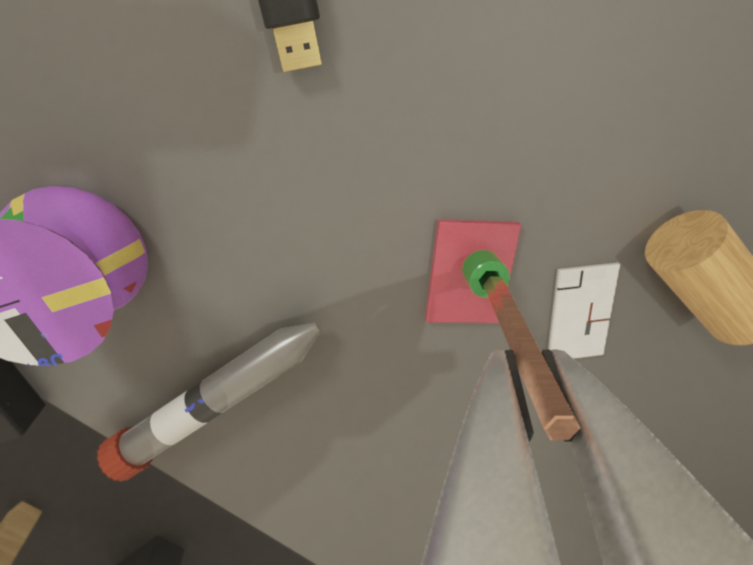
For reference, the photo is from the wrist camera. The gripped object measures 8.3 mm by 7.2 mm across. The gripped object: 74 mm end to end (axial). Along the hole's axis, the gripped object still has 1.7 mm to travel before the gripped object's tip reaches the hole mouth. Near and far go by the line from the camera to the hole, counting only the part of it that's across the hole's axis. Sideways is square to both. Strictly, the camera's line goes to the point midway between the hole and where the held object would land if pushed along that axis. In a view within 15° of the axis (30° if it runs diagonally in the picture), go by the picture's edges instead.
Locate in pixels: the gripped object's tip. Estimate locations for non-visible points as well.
(494, 284)
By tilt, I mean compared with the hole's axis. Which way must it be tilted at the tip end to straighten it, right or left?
left
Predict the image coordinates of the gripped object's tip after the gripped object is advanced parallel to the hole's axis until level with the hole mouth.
(493, 282)
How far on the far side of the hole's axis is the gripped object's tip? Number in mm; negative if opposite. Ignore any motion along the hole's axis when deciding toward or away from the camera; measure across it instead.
1.6
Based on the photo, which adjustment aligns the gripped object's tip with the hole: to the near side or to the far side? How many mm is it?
near side, 1.6 mm
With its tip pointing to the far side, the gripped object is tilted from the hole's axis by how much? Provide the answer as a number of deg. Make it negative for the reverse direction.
5
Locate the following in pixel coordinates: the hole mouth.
(490, 280)
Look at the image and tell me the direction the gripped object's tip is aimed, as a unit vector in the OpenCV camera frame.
[0.02, -0.44, 0.90]
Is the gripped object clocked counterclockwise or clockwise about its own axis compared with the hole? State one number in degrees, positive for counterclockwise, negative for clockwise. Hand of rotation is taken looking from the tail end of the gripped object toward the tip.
5
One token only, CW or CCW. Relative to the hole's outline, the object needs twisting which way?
CW
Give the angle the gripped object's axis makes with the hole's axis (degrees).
7°
